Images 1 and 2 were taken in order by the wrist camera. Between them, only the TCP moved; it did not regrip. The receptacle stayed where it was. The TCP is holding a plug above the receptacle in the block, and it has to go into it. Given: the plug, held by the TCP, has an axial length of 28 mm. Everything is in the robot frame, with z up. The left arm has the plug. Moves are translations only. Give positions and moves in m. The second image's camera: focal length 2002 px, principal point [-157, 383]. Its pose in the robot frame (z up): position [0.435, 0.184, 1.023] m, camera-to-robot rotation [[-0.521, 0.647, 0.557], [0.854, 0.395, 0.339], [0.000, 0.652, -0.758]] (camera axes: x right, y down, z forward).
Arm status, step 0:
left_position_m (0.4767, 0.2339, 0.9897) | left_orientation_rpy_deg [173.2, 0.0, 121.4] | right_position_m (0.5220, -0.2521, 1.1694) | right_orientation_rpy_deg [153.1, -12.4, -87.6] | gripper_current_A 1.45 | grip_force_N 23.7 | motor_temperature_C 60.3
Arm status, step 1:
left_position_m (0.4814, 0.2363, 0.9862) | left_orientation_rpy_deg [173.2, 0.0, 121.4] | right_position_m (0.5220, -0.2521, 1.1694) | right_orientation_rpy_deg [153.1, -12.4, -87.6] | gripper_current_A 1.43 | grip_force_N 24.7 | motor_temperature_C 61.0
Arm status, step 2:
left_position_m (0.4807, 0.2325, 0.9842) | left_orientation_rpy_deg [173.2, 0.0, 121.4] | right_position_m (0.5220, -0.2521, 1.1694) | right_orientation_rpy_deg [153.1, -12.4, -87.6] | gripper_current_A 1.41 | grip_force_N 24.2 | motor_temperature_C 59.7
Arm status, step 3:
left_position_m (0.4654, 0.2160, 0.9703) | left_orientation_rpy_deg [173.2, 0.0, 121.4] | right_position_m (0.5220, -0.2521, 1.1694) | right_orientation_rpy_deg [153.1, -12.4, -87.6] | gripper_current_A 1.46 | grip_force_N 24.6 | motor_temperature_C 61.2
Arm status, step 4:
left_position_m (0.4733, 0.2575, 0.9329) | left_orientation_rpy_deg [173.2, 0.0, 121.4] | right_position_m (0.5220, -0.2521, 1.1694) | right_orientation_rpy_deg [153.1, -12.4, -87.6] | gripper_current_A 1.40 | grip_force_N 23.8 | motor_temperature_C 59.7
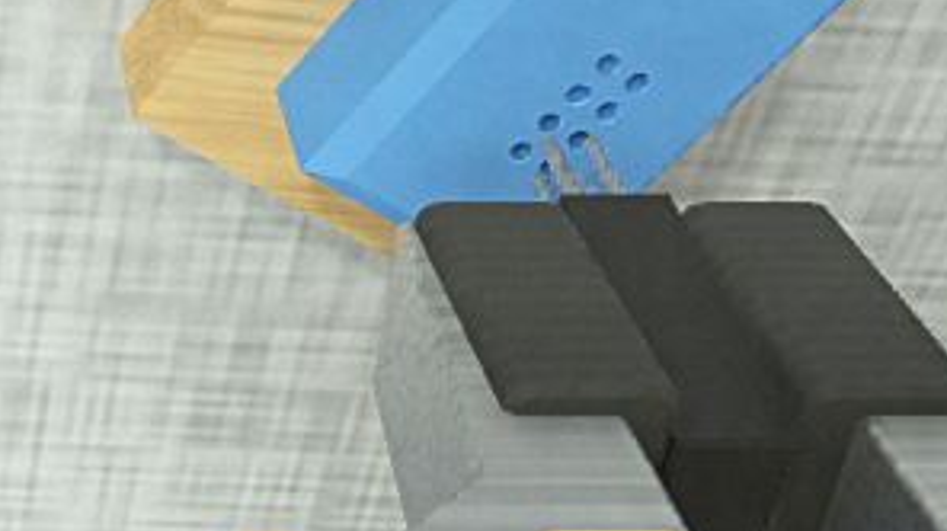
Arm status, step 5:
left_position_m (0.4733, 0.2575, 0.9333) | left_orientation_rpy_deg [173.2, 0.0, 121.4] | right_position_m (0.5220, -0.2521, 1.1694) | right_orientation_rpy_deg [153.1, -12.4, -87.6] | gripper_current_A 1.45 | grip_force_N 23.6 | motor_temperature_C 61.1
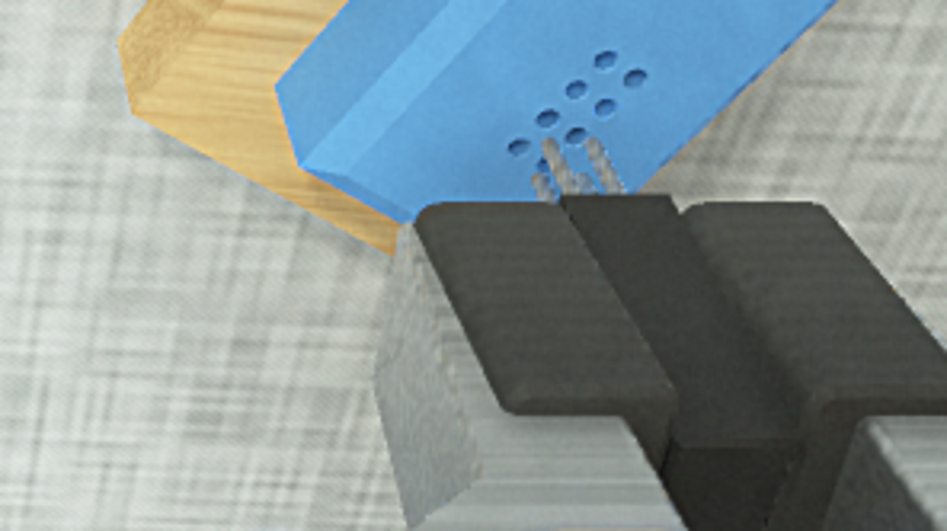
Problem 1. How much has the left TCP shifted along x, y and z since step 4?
(0.0000, 0.0000, 0.0004)

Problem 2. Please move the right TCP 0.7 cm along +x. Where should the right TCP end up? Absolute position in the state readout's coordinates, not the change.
(0.5290, -0.2521, 1.1694)

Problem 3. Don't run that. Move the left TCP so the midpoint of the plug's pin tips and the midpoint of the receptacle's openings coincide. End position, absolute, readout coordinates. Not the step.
(0.4712, 0.2606, 0.9245)
